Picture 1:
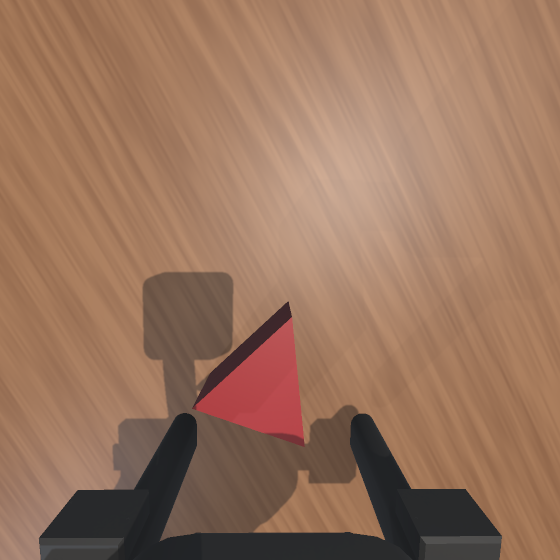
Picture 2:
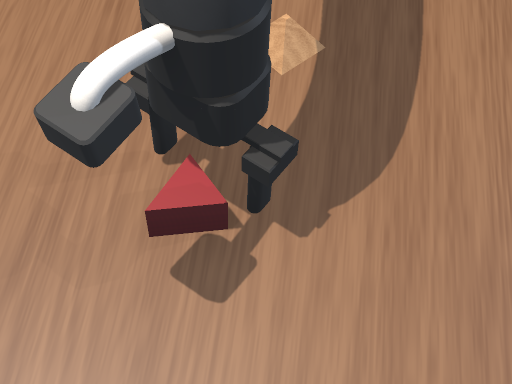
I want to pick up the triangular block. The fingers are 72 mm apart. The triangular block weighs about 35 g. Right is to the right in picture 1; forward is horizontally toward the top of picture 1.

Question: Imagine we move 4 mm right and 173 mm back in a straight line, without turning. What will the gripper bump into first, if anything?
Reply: The pyramid
